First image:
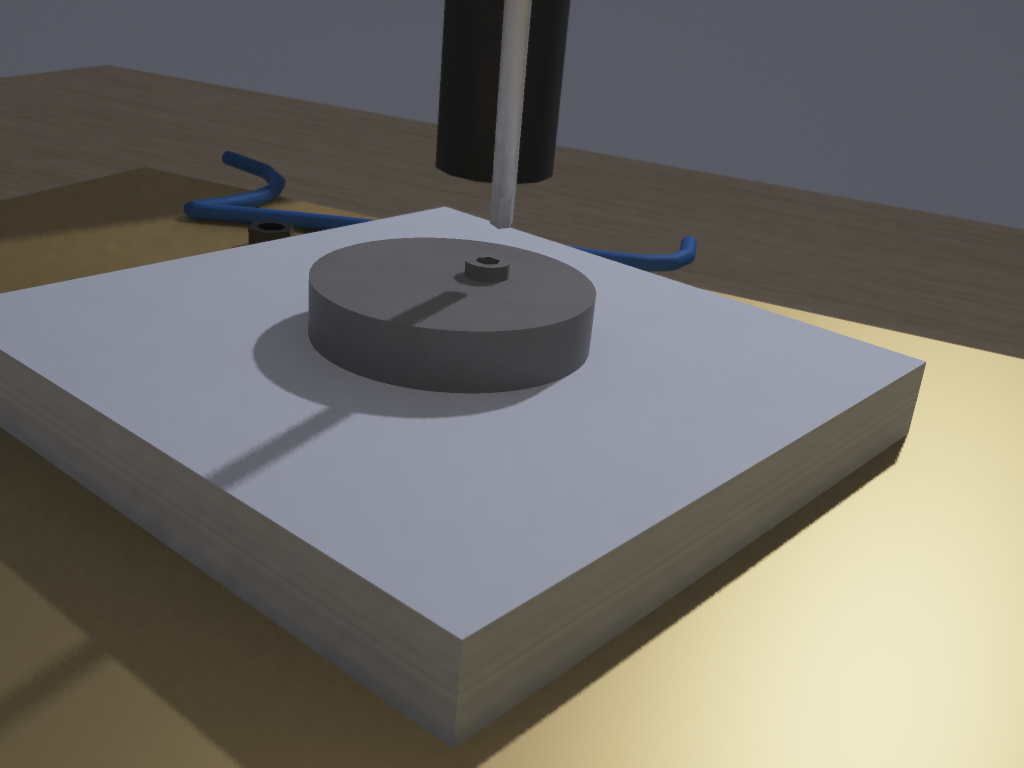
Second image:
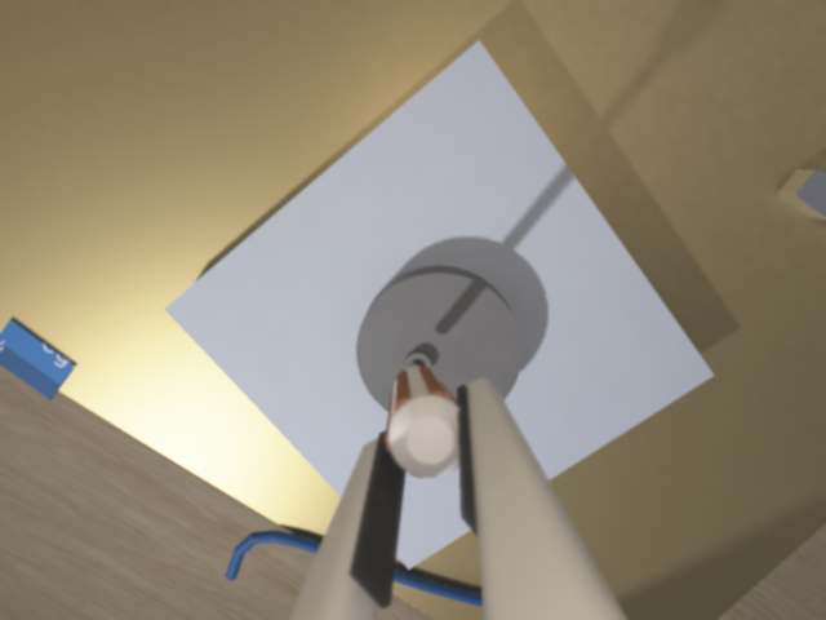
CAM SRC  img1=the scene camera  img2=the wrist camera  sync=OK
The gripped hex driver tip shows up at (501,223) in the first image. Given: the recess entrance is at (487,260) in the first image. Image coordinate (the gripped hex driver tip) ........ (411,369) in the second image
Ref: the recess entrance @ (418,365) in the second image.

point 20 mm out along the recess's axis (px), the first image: (493,188)
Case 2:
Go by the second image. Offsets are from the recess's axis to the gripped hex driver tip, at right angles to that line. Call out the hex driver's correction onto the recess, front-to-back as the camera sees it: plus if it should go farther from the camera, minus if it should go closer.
+3 mm
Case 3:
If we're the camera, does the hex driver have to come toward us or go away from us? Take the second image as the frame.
away from us
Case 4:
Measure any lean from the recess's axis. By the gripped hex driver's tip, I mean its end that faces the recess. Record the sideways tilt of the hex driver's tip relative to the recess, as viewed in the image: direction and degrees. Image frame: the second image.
Left, 2.0°
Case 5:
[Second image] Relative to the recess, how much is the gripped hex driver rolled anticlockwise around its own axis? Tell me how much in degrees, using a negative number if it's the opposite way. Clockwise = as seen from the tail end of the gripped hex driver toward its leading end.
-3.5
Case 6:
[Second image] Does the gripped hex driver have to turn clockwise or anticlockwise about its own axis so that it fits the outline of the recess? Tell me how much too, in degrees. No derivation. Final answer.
3.5 degrees anticlockwise
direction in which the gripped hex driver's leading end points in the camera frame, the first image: [-0.07, 0.73, 0.68]
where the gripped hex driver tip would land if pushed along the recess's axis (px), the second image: (412,359)
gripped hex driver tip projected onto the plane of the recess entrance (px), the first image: (497,264)
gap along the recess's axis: 11 mm
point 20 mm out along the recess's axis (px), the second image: (416,383)
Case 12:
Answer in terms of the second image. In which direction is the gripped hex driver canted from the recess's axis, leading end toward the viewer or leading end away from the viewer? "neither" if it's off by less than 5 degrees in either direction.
away
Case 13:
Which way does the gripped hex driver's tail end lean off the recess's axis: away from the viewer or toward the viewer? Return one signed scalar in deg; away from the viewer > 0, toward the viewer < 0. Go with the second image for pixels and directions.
-18.9
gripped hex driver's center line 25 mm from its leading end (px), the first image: (507,140)
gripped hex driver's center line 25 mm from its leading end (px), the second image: (413,374)
